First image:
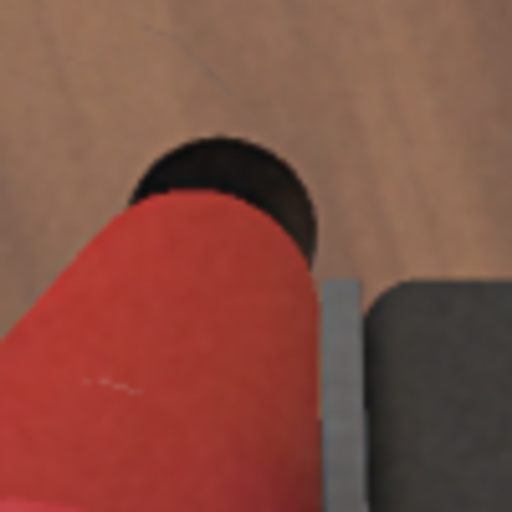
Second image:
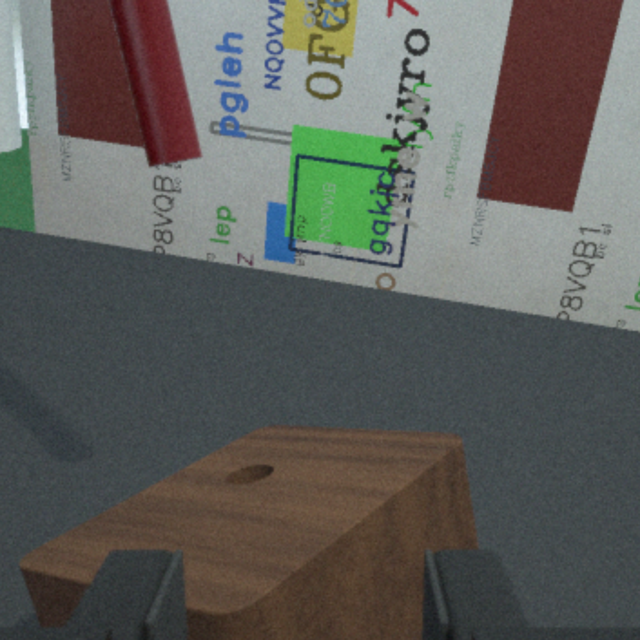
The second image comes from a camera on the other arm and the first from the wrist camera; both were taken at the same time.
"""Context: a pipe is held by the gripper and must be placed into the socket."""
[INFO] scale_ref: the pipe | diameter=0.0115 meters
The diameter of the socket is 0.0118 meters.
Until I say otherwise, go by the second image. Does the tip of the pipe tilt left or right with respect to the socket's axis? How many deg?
0 deg
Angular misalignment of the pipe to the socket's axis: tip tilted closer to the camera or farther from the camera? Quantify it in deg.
0 deg
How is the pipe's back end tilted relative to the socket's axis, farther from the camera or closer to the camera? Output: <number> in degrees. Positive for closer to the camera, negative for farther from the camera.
0
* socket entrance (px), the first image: (220, 234)
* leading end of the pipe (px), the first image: (191, 319)
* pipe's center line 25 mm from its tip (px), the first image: (176, 362)
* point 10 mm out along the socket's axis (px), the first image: (217, 243)
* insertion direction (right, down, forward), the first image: [0.00, 0.08, 1.00]
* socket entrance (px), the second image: (249, 474)
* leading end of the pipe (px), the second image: (175, 162)
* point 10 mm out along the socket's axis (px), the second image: (240, 435)
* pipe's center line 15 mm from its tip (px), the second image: (158, 87)
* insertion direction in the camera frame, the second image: [0.18, 0.94, 0.30]
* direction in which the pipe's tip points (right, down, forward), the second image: [0.18, 0.94, 0.30]
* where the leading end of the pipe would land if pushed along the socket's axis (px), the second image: (249, 474)
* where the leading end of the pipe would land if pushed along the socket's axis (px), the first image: (219, 235)
